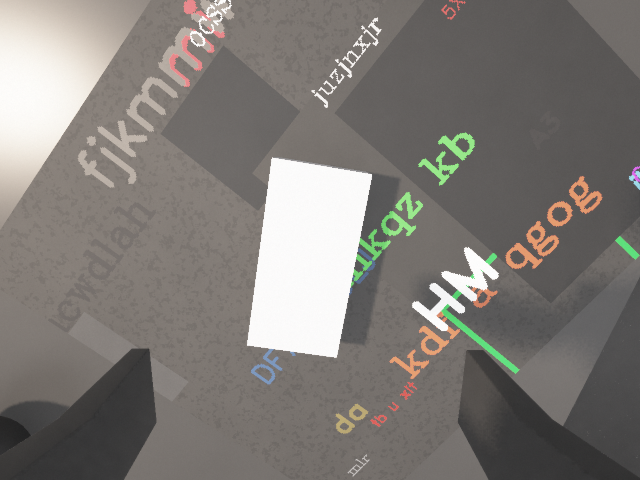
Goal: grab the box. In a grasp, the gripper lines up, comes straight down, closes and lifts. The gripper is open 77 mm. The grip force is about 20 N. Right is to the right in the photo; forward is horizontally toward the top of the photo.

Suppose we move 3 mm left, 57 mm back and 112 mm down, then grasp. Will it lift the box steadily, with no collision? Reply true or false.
false
